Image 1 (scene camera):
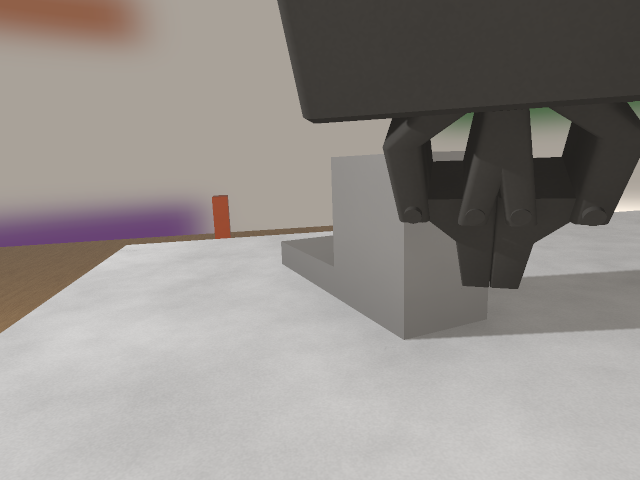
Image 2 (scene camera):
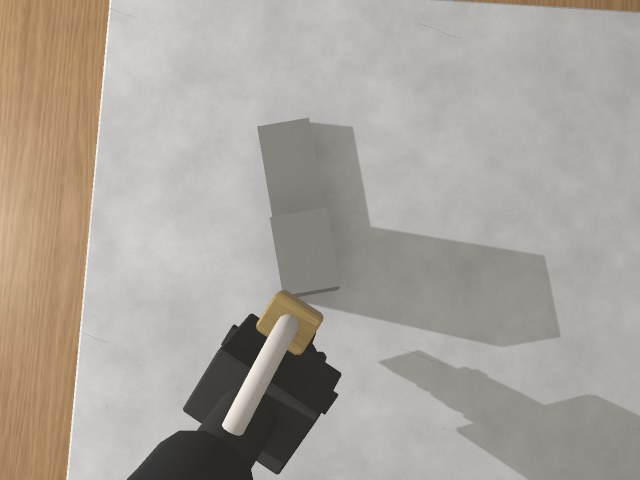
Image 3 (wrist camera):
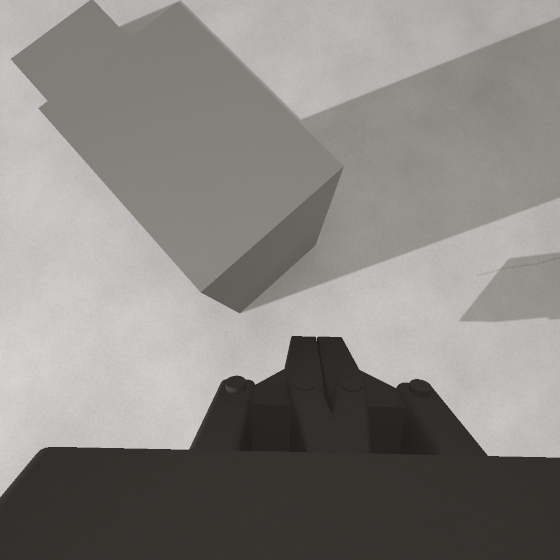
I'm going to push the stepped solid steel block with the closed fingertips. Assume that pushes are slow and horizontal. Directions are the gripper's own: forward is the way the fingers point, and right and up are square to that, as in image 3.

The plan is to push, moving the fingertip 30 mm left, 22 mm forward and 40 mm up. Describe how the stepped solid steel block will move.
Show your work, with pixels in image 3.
The push goes from [315, 365] to [223, 221].
In image 3, it goes mostly up.
The center of mass is at [188, 169]. Projected to the push's height, it's at [183, 160].
The push's line passes through the center of mass.
Pushing up, through the center of mass, slides it with almost no turn.
Answer: It slides along with almost no turn.
